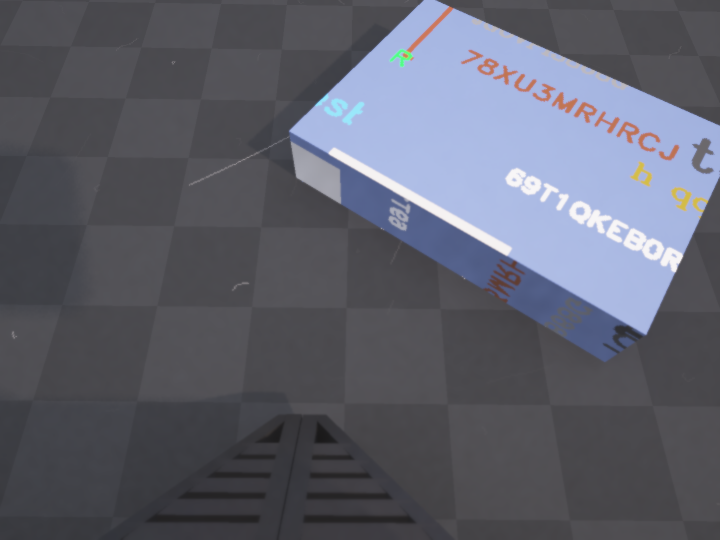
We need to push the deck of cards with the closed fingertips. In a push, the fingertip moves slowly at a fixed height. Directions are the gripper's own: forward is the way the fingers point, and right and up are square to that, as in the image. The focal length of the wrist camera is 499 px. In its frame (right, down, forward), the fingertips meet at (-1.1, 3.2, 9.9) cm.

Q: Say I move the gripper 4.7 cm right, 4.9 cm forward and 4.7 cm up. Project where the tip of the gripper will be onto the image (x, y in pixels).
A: (497, 163)

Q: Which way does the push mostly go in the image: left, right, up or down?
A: up

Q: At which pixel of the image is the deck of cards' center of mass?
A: (505, 157)

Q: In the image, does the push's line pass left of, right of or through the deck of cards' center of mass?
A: Through it

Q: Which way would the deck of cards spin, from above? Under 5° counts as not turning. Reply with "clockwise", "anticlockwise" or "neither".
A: neither
